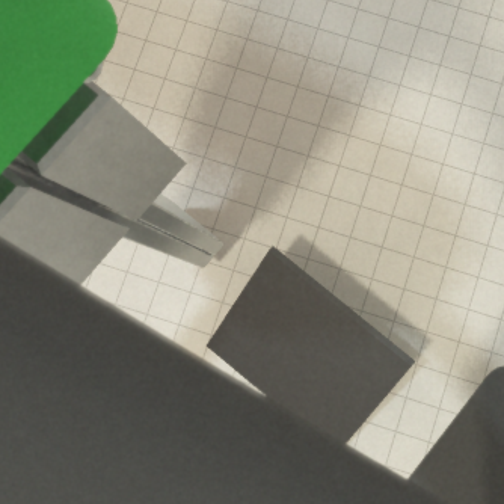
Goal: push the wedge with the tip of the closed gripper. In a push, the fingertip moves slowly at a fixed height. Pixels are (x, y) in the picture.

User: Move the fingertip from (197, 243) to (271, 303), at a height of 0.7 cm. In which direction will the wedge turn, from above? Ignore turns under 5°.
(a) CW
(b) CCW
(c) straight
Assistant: c
